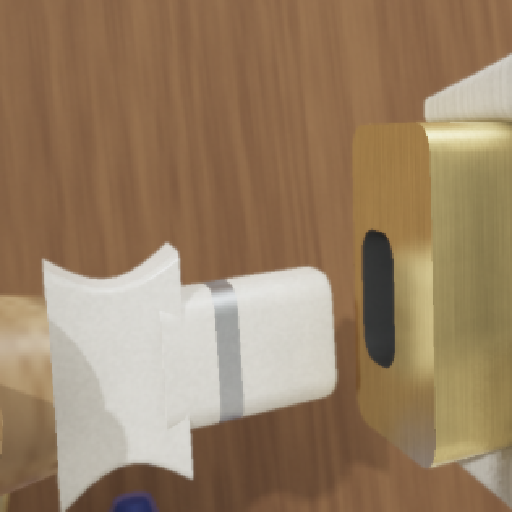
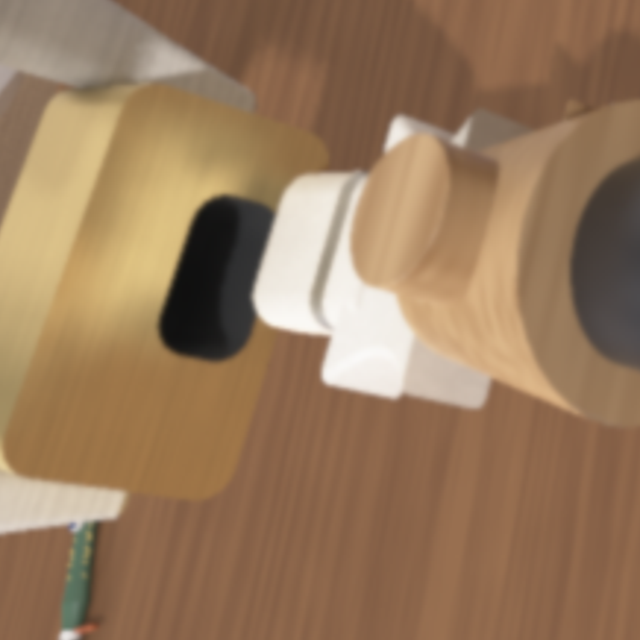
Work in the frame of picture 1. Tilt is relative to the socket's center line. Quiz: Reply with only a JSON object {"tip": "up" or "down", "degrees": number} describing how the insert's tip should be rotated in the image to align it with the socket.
{"tip": "down", "degrees": 2.4}
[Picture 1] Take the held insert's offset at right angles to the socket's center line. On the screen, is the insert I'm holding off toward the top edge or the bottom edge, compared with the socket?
bottom
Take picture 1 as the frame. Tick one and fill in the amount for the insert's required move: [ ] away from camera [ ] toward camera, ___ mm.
Toward camera, 8.3 mm
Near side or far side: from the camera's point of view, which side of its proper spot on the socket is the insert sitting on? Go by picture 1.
Far side
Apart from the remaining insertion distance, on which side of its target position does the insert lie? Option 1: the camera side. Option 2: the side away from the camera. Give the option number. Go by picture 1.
2
